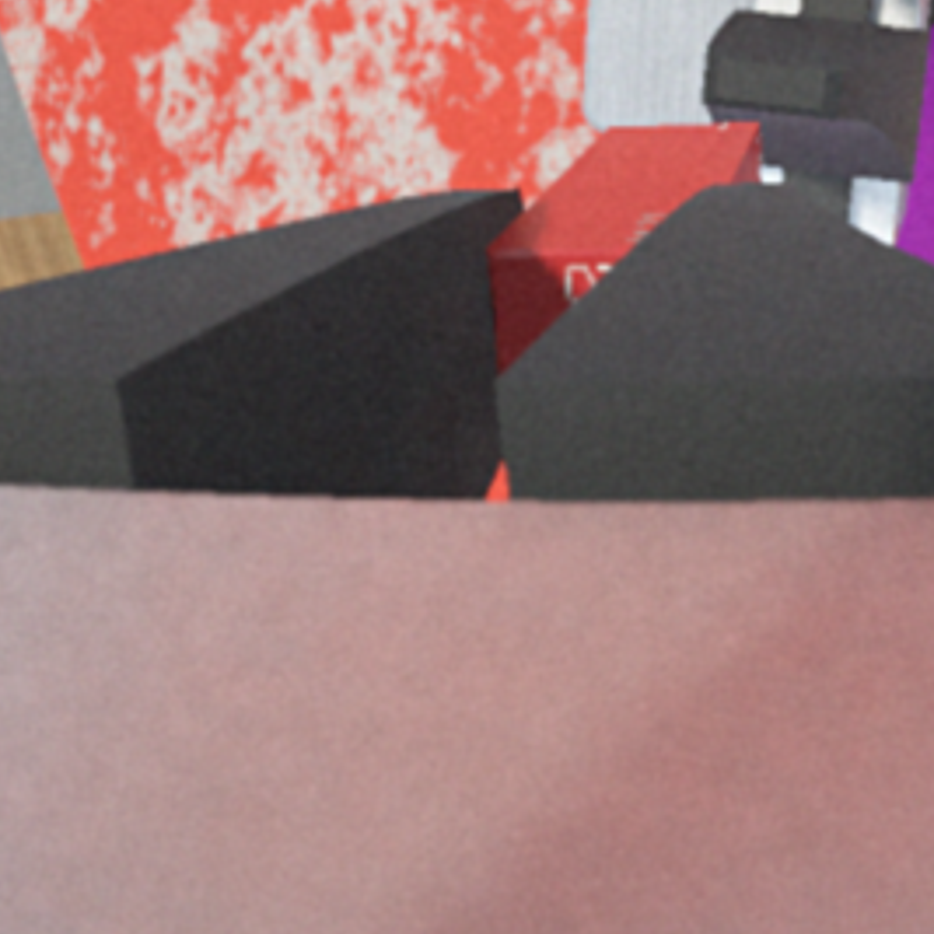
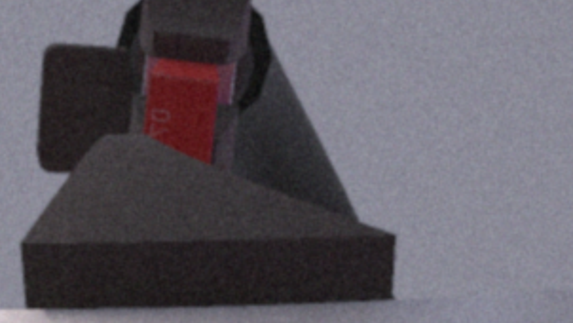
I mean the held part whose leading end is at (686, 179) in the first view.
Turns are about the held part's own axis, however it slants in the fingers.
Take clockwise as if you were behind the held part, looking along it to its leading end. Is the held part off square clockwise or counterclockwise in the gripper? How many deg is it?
0.0°

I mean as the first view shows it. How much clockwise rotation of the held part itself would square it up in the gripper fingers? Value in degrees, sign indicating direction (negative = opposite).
0.0

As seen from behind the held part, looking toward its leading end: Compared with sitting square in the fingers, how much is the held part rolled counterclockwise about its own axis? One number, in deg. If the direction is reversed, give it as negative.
0.0
